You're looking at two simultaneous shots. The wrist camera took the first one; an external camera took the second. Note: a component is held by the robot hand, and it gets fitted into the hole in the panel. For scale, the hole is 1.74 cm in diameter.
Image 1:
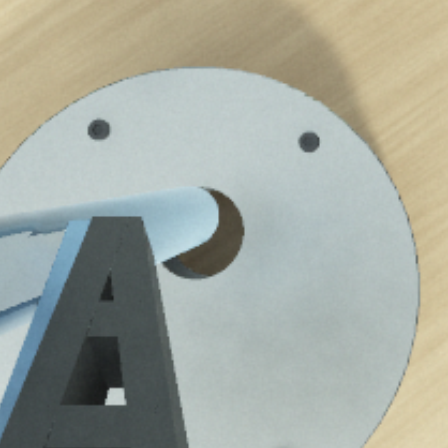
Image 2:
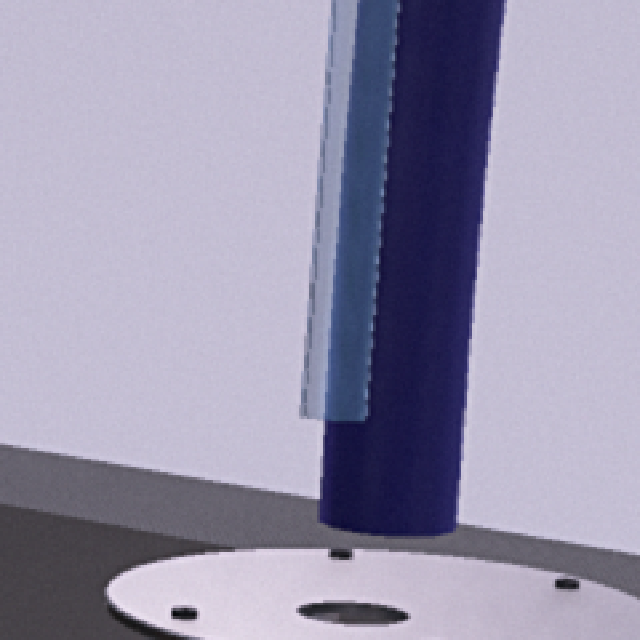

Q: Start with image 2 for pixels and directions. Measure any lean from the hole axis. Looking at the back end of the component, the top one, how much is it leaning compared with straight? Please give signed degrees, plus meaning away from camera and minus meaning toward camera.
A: +4°
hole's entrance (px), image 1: (197, 232)
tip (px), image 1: (188, 216)
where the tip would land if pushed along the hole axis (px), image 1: (220, 219)
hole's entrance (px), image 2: (353, 613)
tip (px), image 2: (332, 418)
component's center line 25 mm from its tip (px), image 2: (345, 250)
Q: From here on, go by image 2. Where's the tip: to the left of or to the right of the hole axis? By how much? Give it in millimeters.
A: 4.8 mm left
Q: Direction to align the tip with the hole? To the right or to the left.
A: right
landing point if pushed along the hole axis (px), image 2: (321, 612)
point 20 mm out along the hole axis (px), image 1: (174, 232)
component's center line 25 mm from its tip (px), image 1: (151, 227)
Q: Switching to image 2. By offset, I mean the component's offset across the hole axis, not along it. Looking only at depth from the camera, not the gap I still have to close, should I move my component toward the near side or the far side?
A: Toward the far side.
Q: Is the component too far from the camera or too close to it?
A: Too close to the camera, by 1.0 mm.
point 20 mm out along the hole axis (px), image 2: (360, 483)
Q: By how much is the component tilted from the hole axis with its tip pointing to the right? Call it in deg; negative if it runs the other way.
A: -1
